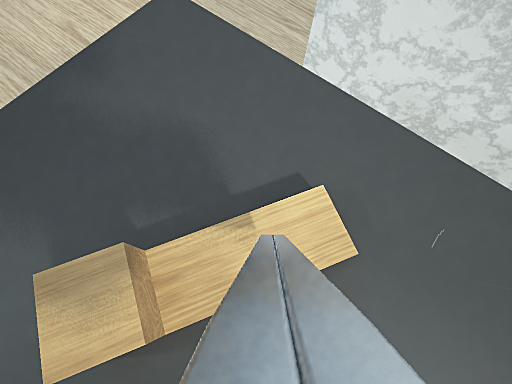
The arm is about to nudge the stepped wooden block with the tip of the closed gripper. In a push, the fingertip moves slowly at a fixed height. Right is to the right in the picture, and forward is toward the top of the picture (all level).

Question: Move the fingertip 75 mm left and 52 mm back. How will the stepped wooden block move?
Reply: It slides, and turns clockwise by about 15° (seen from above).

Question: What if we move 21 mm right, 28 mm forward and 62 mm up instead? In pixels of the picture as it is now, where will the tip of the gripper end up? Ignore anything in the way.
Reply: [348, 119]

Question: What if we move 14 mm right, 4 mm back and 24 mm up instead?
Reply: [311, 243]

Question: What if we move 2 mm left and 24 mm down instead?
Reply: [265, 250]

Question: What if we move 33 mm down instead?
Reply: [268, 252]

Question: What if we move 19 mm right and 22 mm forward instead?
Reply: [306, 201]
